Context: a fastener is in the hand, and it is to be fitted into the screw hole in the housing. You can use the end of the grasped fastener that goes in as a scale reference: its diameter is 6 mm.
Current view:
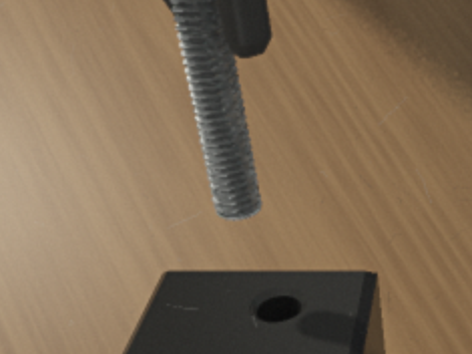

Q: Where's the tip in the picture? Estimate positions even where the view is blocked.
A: [239, 209]
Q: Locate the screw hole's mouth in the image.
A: [278, 304]
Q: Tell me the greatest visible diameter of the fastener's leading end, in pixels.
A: 46
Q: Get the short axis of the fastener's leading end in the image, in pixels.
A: 22
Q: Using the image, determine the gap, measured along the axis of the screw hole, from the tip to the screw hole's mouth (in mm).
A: 16
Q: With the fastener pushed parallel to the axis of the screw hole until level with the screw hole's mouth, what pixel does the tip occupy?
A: [258, 308]
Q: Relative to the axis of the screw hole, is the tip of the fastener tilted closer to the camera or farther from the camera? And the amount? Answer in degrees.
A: 2° closer
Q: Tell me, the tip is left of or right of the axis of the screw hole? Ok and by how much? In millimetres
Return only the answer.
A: 3 mm left
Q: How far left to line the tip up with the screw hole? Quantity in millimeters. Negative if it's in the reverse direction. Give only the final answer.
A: -3
